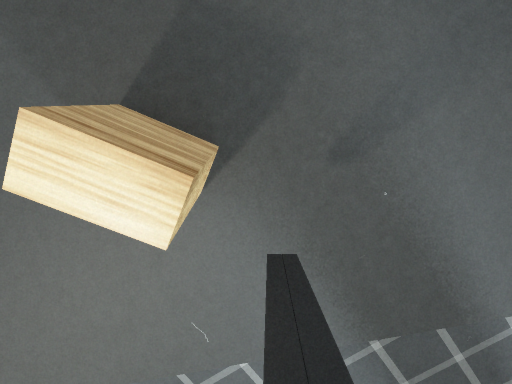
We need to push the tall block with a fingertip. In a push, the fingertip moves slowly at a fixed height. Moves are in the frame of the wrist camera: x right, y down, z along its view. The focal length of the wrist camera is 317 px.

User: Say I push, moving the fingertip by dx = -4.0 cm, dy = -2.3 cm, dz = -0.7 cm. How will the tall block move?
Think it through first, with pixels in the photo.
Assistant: The push goes from (281, 260) to (176, 202).
In the photo, it goes mostly left.
The center of mass is at (137, 162). Projected to the push's height, it's at (123, 169).
The push's line passes through the center of mass.
Pushing left, through the center of mass, slides it with almost no turn.
Answer: It slides along with almost no turn.

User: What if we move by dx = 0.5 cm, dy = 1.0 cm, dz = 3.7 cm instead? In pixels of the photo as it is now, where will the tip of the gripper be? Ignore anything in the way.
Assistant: (286, 263)

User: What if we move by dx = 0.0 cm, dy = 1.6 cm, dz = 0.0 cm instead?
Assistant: (281, 299)

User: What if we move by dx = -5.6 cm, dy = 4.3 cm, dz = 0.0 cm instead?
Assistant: (141, 367)

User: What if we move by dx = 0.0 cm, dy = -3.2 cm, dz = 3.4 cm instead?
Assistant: (276, 182)

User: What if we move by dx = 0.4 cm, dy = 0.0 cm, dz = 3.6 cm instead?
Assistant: (283, 245)

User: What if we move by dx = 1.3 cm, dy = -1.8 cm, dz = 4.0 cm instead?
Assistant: (299, 210)

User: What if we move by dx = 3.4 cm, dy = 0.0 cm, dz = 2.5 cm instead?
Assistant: (347, 248)

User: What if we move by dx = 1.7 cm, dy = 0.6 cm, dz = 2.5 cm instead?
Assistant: (312, 260)
